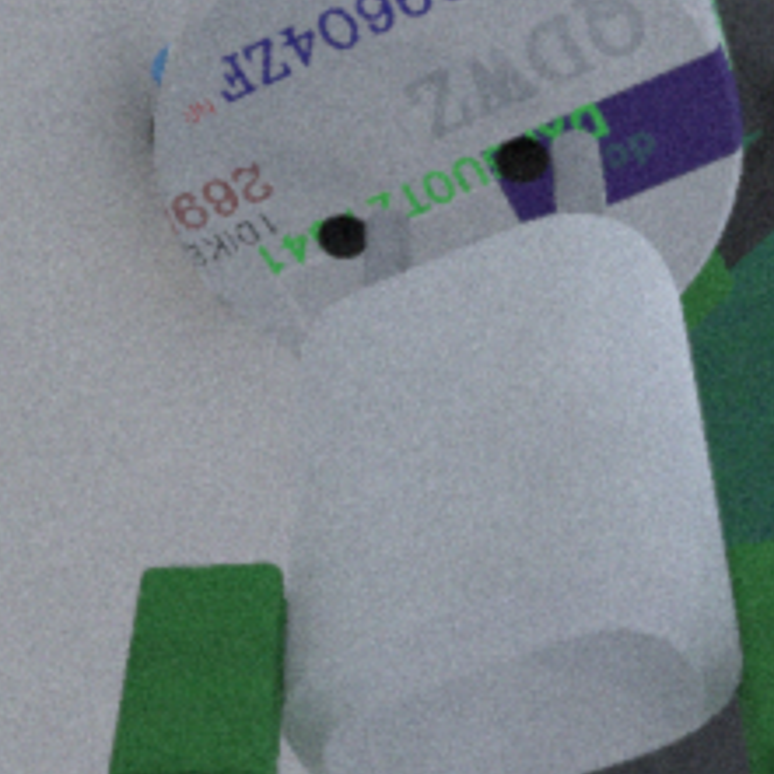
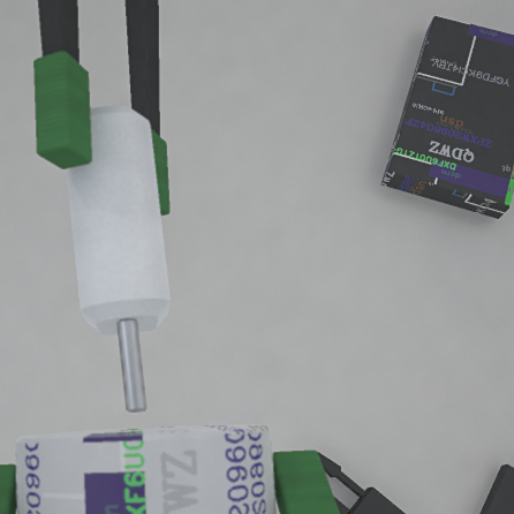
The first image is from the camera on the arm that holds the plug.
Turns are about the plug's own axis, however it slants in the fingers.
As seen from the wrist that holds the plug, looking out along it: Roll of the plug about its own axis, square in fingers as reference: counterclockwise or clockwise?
Counterclockwise
